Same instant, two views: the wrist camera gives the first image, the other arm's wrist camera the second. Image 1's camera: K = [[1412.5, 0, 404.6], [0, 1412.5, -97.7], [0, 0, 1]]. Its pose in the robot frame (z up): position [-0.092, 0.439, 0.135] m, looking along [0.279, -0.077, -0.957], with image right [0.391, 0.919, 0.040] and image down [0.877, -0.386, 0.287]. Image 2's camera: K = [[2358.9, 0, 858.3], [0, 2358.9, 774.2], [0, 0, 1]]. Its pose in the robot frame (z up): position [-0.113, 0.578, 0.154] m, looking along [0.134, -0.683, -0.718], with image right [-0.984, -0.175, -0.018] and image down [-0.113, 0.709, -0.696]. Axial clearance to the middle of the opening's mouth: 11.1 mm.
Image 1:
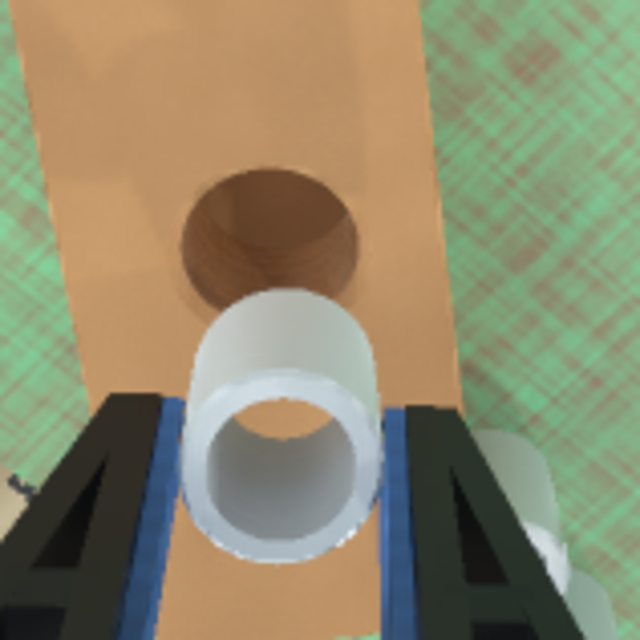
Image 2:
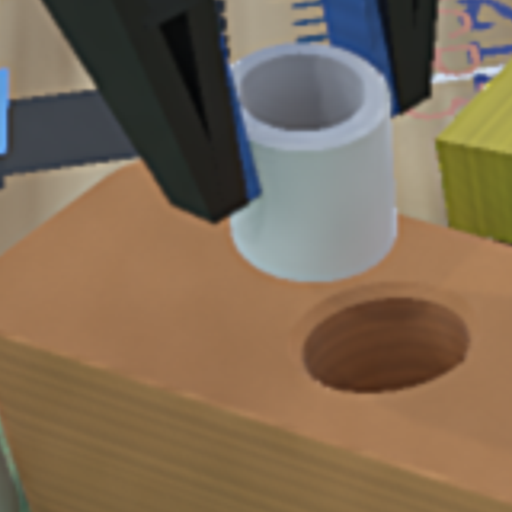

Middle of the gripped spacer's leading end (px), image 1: (284, 375)
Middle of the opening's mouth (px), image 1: (269, 255)
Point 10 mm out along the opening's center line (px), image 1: (263, 320)
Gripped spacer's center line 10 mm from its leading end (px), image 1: (282, 437)
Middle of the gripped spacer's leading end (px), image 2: (314, 227)
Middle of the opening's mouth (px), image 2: (384, 335)
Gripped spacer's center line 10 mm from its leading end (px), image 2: (306, 137)
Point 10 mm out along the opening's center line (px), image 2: (366, 243)
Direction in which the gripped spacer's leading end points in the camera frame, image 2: [-0.11, 0.60, 0.79]
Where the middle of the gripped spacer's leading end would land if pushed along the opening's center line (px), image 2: (336, 330)
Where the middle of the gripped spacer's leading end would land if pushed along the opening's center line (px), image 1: (289, 299)

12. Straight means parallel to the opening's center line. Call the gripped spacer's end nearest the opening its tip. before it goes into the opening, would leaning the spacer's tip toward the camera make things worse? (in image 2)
no

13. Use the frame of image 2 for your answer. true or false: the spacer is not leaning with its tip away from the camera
false

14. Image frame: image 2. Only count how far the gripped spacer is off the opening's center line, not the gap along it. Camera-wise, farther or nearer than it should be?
Farther

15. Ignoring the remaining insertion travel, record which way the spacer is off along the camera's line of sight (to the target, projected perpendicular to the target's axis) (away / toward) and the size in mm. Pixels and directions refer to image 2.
Away, 2.2 mm

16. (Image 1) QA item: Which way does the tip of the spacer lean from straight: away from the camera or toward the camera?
The tip leans 10° away from the camera.

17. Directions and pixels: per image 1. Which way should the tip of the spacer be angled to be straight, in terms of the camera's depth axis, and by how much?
Toward the camera, 10°
